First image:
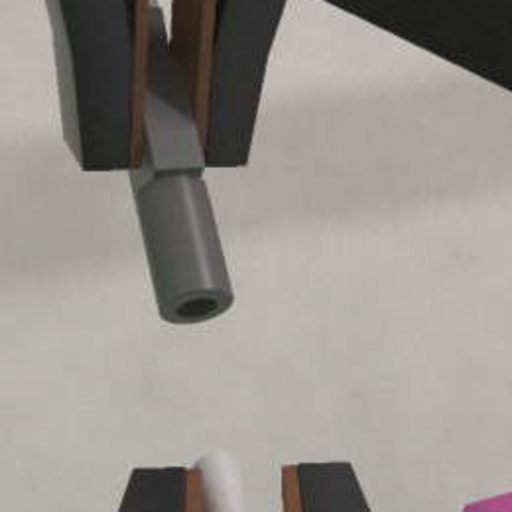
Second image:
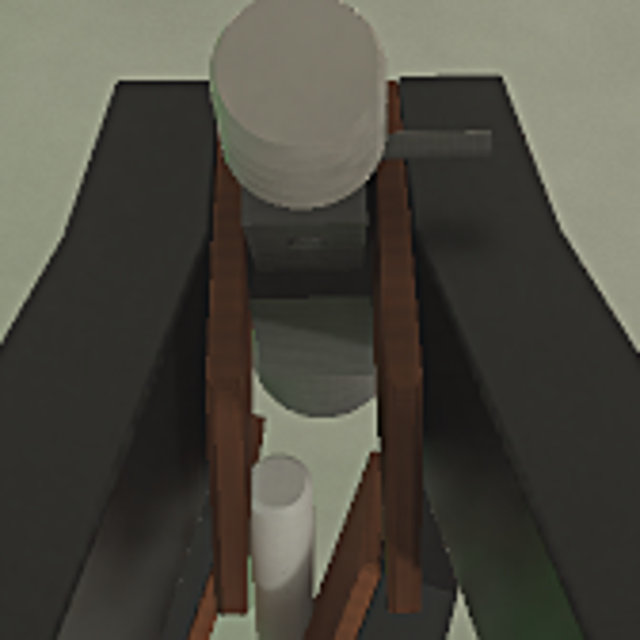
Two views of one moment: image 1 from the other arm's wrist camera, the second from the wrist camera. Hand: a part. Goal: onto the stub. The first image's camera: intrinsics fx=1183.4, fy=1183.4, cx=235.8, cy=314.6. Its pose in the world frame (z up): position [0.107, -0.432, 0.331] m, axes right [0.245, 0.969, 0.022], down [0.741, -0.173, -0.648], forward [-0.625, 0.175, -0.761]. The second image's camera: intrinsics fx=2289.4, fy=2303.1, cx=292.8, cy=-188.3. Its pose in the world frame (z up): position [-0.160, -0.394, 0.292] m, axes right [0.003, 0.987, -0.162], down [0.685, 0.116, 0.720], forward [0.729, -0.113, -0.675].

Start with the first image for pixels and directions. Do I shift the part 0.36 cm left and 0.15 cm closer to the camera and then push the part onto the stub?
Not yet. Tilt the part's rear end 3° left and 11° farther from the camera, pivoting on its leading end. Then make that move, and push it straight on.
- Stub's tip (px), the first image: (212, 460)
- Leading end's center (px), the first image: (197, 308)
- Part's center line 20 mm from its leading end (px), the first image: (169, 190)
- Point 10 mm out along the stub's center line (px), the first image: (195, 397)
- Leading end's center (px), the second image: (322, 346)
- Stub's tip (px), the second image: (278, 483)
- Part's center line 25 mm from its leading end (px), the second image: (314, 252)
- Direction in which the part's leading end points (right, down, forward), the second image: [0.03, 0.46, 0.89]
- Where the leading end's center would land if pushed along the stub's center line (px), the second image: (323, 479)
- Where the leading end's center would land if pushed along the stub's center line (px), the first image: (240, 458)
